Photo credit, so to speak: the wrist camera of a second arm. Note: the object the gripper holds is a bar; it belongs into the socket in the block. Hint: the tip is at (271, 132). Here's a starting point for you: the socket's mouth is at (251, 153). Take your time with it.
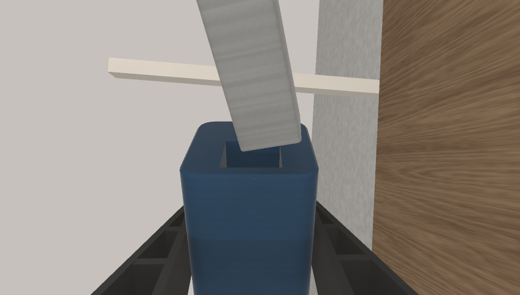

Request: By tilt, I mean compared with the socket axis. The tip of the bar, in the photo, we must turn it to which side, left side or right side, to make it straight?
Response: left
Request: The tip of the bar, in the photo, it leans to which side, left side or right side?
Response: right
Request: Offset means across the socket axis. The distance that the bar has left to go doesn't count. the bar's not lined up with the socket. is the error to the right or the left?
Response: to the right
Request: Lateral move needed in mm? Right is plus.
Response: -5.3 mm
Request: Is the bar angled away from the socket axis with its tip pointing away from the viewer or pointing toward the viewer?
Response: Away
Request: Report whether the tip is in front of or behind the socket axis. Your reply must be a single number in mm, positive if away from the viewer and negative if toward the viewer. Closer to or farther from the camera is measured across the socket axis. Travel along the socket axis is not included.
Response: -0.8
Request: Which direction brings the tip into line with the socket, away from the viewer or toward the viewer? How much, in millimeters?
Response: Away, 0.8 mm
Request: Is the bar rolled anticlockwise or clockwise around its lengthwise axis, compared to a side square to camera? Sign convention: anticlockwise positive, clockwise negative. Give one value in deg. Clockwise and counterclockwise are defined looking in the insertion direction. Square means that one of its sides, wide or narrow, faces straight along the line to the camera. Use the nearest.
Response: -9
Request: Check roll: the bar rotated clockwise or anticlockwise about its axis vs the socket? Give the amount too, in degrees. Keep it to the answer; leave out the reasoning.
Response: Clockwise, 4 degrees
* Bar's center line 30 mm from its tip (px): (243, 11)
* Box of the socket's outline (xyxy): [219, 141, 282, 167]
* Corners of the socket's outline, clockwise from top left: (225, 141), (279, 141), (282, 167), (219, 167)
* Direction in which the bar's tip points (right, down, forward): [0.22, 0.84, 0.49]
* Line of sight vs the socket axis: 64 degrees
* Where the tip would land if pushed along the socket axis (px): (271, 154)
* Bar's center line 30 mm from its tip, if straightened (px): (273, 6)
